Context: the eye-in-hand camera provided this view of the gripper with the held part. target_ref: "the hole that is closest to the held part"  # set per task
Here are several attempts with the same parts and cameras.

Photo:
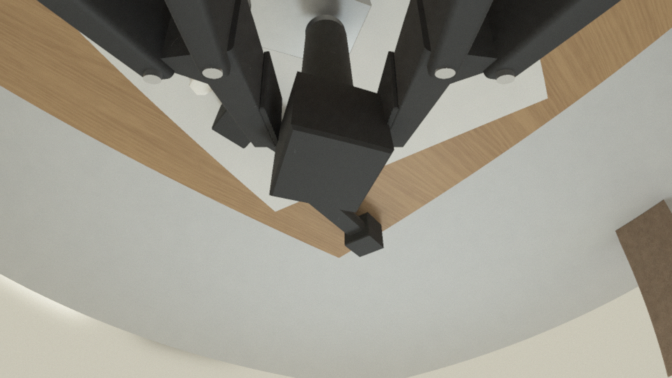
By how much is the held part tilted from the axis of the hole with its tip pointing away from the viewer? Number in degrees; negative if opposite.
-0.7

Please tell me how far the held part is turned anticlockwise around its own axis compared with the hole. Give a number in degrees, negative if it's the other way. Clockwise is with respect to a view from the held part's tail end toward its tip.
+1.6

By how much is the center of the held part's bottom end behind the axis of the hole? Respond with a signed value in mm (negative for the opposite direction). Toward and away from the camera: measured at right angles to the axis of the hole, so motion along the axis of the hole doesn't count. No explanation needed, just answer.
-2.4

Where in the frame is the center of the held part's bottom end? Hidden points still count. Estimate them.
(326, 37)

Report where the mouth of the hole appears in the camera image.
(325, 33)

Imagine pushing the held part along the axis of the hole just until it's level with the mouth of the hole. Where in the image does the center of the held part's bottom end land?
(326, 29)

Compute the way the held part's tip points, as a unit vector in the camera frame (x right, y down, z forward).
[-0.01, -0.76, 0.65]

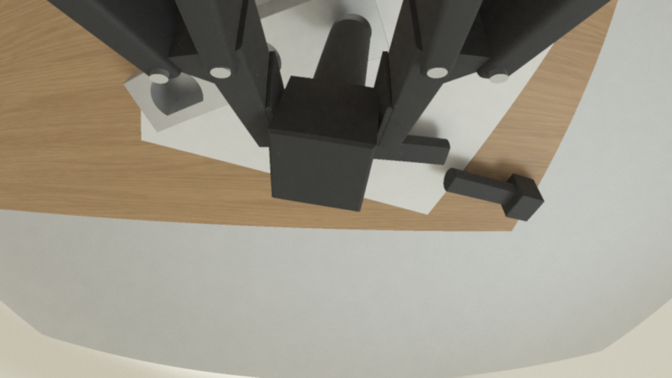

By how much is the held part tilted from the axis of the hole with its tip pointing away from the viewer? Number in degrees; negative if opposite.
-3.1

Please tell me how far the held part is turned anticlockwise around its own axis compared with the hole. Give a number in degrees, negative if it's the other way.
-23.7

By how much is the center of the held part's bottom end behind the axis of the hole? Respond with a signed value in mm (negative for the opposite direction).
-1.4

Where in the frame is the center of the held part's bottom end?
(349, 37)

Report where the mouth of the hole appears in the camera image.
(351, 32)

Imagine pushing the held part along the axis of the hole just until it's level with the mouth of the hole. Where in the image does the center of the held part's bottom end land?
(348, 30)

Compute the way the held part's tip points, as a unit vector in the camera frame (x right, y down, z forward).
[0.14, -0.76, 0.63]

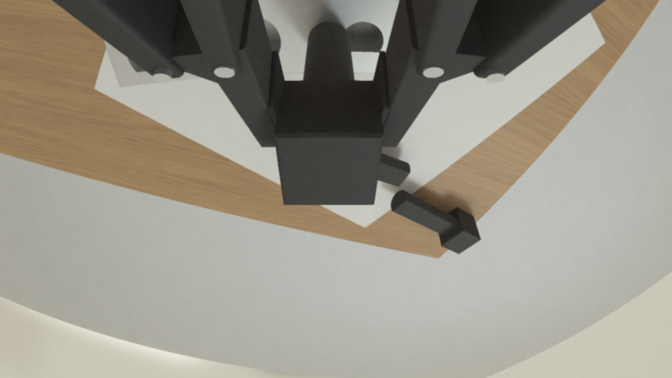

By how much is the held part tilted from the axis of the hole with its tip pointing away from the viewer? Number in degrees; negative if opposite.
-0.8

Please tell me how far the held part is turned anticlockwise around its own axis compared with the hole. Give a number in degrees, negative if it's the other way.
0.0

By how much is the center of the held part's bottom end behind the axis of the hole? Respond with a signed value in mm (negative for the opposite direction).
-3.0

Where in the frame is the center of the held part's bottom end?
(328, 39)

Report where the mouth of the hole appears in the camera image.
(362, 41)

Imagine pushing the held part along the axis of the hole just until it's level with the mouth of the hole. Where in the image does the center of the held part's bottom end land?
(328, 39)

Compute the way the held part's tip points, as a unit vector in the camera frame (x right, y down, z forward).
[0.00, -0.75, 0.66]

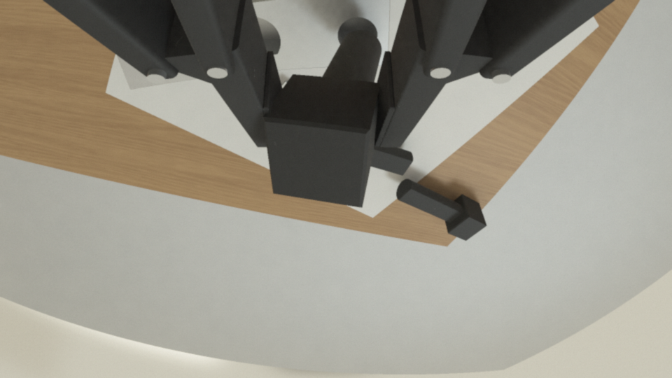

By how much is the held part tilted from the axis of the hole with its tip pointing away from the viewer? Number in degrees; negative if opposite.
+6.0

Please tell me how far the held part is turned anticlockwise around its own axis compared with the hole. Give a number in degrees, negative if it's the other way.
-2.9

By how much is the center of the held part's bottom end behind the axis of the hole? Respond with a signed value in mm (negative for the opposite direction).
+2.6

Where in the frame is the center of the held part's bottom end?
(361, 48)

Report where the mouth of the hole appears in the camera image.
(357, 35)

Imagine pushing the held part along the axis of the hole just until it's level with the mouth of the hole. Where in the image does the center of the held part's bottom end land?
(359, 39)

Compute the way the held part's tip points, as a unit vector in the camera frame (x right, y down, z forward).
[0.21, -0.69, 0.69]

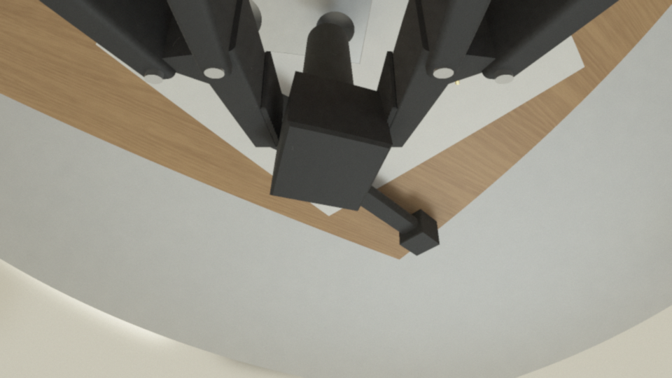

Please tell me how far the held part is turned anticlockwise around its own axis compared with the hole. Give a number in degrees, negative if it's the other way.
-8.6

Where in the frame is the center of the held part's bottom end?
(327, 41)

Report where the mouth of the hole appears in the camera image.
(335, 29)

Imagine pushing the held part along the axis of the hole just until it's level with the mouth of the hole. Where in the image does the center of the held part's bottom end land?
(331, 28)

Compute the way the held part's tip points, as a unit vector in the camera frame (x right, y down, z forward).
[0.00, -0.74, 0.67]

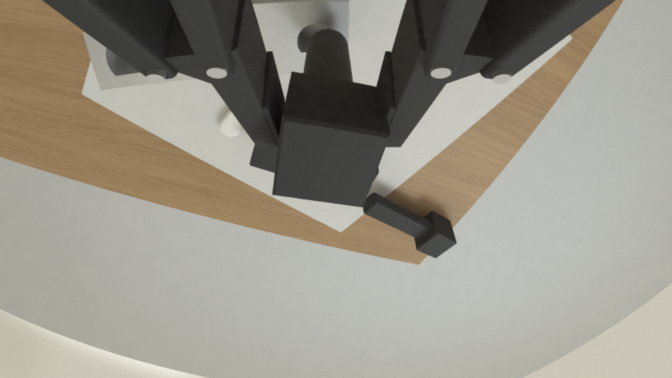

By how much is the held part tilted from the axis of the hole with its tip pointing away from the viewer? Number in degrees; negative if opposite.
0.0

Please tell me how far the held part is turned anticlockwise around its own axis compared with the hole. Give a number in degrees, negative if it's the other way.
-11.3

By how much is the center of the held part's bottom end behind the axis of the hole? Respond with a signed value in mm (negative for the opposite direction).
-1.6

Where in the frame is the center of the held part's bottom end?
(327, 47)

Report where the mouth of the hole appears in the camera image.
(316, 41)

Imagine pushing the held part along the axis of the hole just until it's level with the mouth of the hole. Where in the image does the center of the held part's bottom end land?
(327, 39)

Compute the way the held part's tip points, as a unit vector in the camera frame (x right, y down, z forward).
[0.00, -0.70, 0.71]

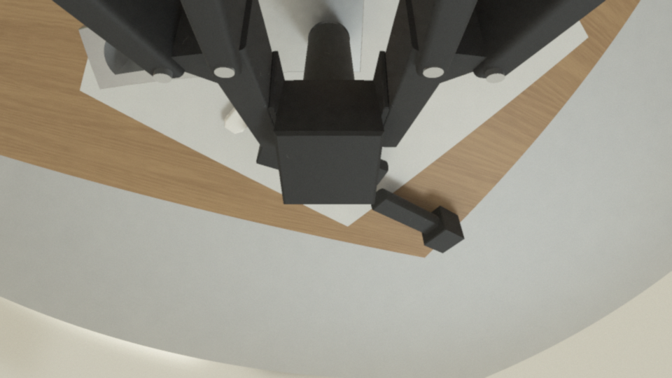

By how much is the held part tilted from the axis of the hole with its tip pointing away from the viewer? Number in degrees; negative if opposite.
0.0

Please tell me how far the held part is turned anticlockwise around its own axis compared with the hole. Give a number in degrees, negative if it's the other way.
0.0

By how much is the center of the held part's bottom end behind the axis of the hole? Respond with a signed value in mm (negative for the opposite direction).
0.0

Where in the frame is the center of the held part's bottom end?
(328, 41)

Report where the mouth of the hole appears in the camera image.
(328, 39)

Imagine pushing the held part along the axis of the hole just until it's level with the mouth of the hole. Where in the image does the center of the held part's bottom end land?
(328, 39)

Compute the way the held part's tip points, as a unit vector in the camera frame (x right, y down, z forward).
[0.00, -0.74, 0.67]
